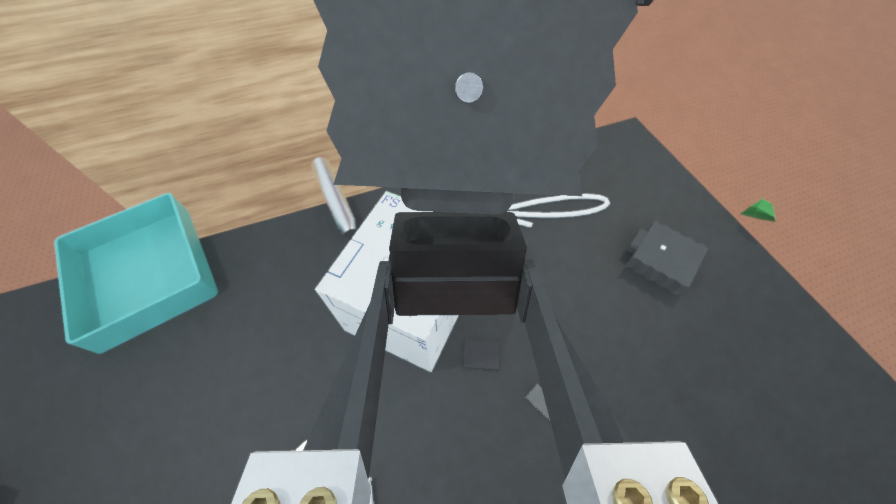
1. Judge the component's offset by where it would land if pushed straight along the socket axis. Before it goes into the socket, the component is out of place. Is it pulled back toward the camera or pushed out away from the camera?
Pushed out
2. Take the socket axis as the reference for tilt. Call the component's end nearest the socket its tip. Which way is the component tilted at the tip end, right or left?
Left
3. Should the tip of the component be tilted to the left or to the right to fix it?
The tip should be tilted to the right.
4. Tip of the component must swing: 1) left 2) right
2
